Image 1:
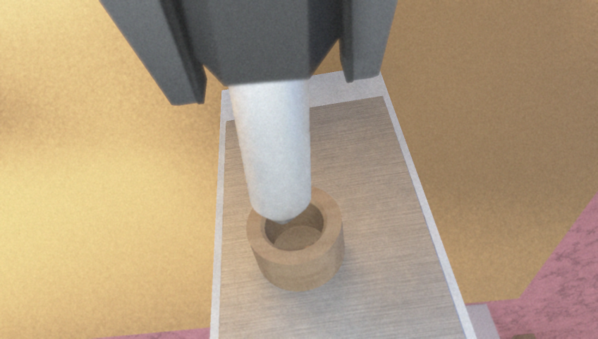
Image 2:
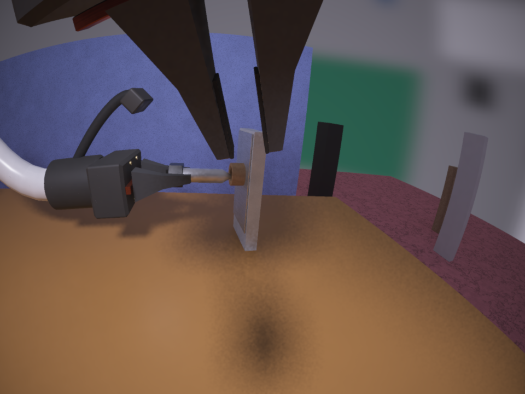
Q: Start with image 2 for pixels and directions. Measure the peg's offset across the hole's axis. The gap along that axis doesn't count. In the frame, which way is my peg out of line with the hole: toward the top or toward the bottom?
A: bottom
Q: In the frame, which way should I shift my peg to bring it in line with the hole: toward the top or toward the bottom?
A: top
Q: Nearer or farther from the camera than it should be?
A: nearer
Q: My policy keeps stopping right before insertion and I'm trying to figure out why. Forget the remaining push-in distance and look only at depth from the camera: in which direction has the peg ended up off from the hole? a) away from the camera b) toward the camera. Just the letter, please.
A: b
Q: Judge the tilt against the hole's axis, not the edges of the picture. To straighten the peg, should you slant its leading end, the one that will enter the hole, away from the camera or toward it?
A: away
